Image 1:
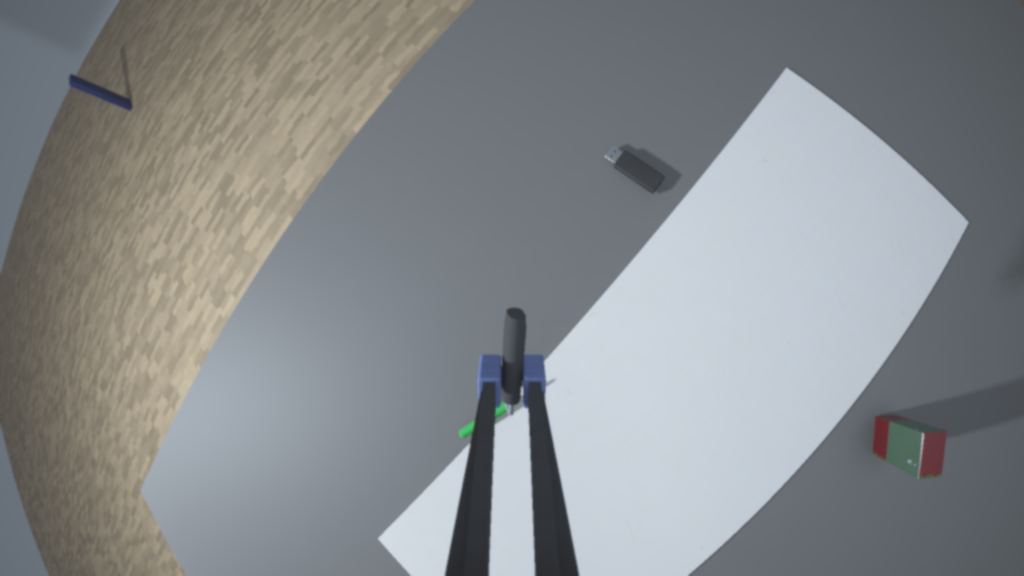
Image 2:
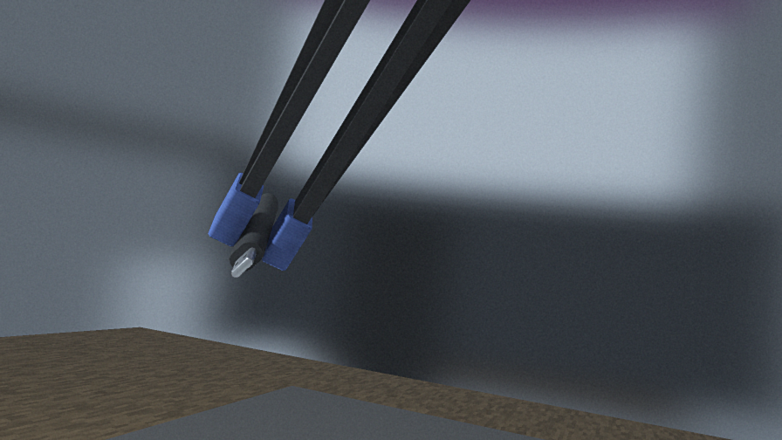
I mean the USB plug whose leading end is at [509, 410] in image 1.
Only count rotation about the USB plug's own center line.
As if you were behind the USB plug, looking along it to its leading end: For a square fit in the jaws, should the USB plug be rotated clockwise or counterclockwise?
Clockwise

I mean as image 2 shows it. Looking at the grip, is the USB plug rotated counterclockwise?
No

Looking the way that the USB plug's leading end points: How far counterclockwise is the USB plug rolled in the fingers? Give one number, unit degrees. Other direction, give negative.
15.0

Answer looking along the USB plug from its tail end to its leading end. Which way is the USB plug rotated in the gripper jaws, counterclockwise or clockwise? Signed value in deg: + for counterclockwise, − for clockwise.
15.0
